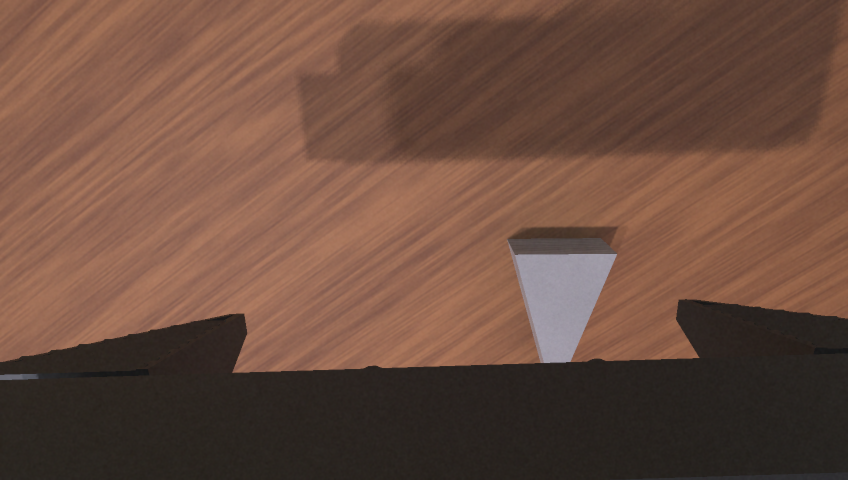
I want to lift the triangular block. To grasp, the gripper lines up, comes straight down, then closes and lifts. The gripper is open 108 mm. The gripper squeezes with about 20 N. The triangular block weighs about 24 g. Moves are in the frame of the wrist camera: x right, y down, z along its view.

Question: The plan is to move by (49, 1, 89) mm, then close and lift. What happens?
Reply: It's held firmly, and lifts cleanly.

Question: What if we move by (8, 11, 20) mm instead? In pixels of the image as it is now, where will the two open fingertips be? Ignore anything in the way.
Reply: (298, 351) and (671, 339)

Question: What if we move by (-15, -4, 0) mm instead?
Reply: (186, 305) and (618, 291)

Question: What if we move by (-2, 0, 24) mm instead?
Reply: (268, 310) and (631, 298)

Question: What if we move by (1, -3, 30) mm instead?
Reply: (283, 299) and (633, 288)
